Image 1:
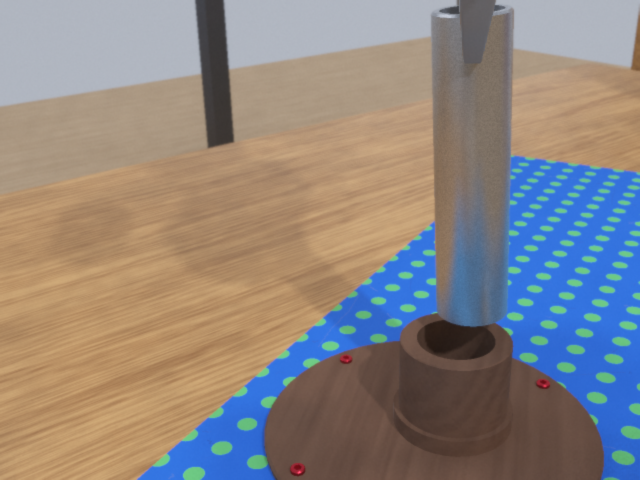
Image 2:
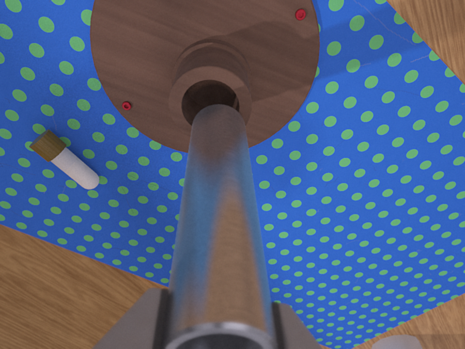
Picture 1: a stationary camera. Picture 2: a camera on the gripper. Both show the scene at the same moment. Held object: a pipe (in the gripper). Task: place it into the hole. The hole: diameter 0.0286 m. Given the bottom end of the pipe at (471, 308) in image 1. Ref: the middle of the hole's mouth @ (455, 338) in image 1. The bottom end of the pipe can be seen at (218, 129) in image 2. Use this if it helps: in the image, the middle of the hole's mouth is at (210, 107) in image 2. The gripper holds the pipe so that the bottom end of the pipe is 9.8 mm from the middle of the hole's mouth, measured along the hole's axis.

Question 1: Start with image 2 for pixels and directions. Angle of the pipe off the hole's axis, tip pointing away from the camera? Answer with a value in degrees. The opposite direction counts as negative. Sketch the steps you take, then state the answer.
If it were straight, the pipe would be seen about 30° from end-on
It's seen about 27° from end-on
Its back end leans 30 - 27 = 3° toward the camera, so its tip points away from the camera
So: 3
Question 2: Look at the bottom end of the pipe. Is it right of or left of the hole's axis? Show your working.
Tip at (218, 129), hole at (210, 107)
Gap along the axis ≈ 9.8 mm
Pushed straight in, it lands at (219, 119)
Its miss has a component of 8.9 px right
Scale that way ≈ 2.01 px/mm
Offset = 8.9 / 2.01 = 4.4 mm
So: Right
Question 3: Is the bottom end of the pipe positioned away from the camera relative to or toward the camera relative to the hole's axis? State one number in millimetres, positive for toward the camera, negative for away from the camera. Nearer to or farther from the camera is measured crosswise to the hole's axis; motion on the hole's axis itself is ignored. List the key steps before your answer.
Image 2: tip at (218, 129), hole at (210, 107)
Image 1: tip at (471, 308), hole at (455, 338)
Let g be the gap along the axis, d the offset away from image 2's camera, and s the offset to the right in image 2
s ≈ 4.4 mm
In image 2 it looks 9.8 mm out along the axis: 0.45 g + 0.89 d - 0.03 s = 9.8
In image 1 it looks 11.4 mm out along the axis: 0.86 g + 0.12 d + 0.5 s = 11.4
Solving: g = 9.8 mm, d = 6.2 mm
So: -6.2
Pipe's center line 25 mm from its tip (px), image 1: (471, 246)
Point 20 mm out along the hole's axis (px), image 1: (458, 290)
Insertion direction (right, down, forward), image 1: [0.02, 0.91, 0.40]
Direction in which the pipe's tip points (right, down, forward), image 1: [0.08, 0.91, 0.40]
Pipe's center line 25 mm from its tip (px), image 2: (218, 157)
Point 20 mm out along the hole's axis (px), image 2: (209, 128)
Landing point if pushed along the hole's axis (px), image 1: (470, 331)
